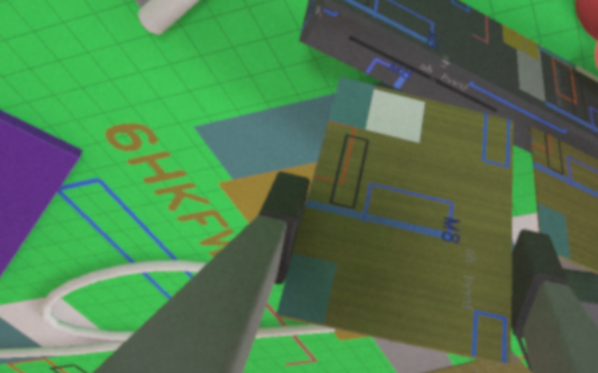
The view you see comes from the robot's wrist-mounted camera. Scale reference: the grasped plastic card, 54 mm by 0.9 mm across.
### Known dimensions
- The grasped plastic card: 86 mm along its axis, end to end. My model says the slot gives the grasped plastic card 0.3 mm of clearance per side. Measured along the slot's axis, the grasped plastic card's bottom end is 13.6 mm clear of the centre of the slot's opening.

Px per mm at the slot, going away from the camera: 2.6
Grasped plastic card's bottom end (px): (427, 99)
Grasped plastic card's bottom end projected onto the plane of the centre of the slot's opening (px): (428, 71)
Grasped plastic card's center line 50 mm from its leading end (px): (411, 222)
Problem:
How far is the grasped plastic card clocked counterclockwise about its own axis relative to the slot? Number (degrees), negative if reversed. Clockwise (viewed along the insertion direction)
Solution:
+17
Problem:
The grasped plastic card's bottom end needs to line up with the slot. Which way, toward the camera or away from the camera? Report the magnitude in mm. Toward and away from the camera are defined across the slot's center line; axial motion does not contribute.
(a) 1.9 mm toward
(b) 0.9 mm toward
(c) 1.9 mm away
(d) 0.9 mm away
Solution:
c
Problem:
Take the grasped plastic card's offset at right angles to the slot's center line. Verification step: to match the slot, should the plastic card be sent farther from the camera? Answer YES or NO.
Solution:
YES
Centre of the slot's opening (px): (426, 75)
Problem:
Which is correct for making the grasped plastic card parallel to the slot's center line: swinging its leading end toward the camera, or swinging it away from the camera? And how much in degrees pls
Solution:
Toward, 2 deg
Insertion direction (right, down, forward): [0.04, -0.79, 0.61]
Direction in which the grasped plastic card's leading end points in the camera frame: [0.10, -0.76, 0.64]
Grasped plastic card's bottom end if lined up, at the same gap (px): (425, 104)
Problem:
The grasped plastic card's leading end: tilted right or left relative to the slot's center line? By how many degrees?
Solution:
Right, 3 deg
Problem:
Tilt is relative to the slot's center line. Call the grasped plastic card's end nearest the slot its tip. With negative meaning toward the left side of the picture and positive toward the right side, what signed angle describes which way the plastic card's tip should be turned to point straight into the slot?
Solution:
-3°
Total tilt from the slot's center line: 4 deg
